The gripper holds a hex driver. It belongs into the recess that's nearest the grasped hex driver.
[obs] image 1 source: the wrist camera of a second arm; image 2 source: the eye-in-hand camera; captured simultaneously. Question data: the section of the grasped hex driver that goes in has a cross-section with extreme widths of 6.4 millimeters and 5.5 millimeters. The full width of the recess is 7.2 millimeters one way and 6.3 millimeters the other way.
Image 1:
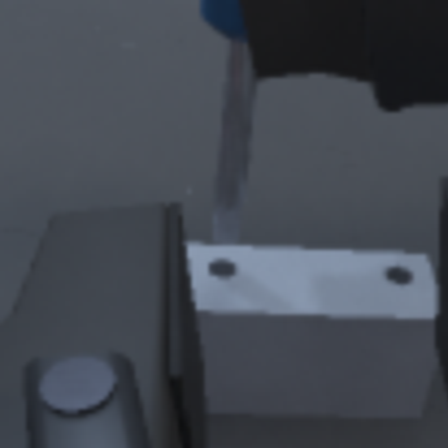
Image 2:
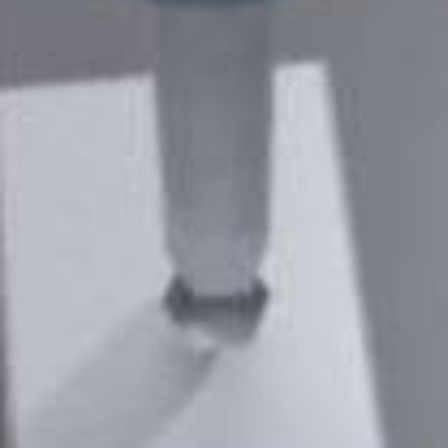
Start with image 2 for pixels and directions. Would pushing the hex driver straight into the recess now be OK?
Yes. It's lined up and straight, so push it straight in.
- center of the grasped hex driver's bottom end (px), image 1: (225, 238)
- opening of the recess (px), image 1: (222, 268)
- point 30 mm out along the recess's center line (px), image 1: (233, 151)
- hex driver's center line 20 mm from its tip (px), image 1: (233, 159)
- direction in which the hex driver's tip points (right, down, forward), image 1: [-0.07, 0.81, 0.58]
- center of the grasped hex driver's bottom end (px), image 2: (217, 251)
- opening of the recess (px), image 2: (216, 297)
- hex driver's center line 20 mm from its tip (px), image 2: (214, 118)
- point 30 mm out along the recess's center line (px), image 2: (212, 102)
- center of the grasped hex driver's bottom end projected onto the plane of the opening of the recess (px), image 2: (218, 297)
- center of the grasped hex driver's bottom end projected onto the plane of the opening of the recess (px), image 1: (222, 268)

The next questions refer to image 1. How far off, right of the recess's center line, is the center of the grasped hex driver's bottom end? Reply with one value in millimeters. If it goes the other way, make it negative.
0.0
